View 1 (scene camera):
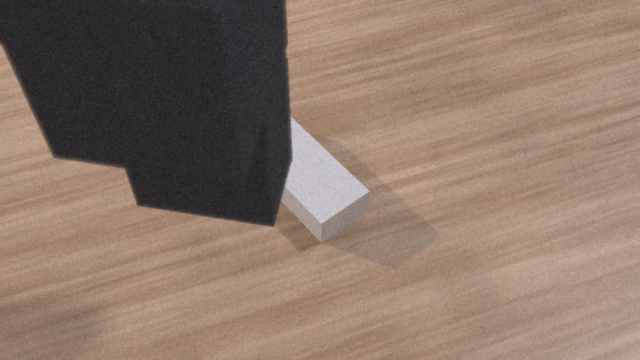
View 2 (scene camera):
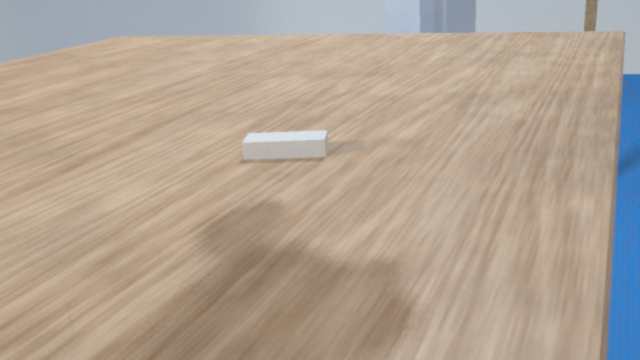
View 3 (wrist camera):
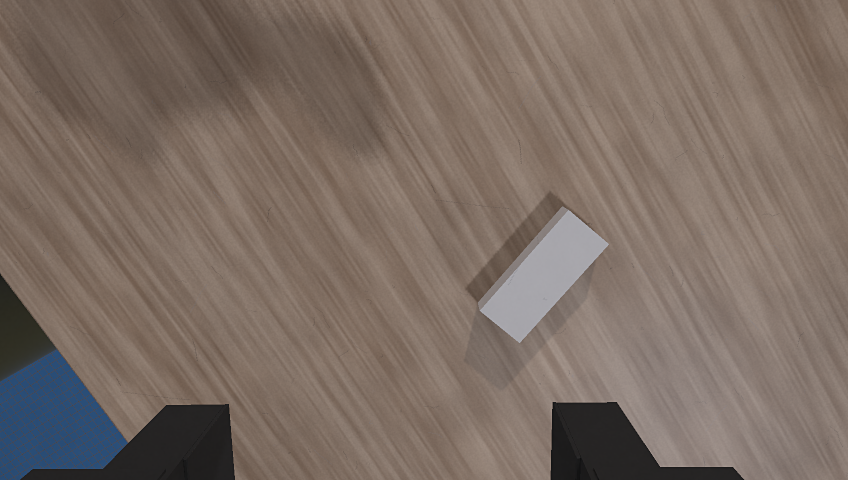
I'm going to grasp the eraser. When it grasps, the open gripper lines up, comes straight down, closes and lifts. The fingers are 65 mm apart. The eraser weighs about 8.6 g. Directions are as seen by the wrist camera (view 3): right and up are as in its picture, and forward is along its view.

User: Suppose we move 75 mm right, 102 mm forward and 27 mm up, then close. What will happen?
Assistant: A finger hits the eraser on the way in.

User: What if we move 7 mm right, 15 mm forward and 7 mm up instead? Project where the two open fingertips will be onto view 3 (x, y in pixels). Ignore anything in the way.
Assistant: [284, 393] and [568, 391]

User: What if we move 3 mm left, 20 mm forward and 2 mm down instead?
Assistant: [248, 427] and [522, 425]

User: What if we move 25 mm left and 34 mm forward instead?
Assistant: [181, 402] and [428, 400]
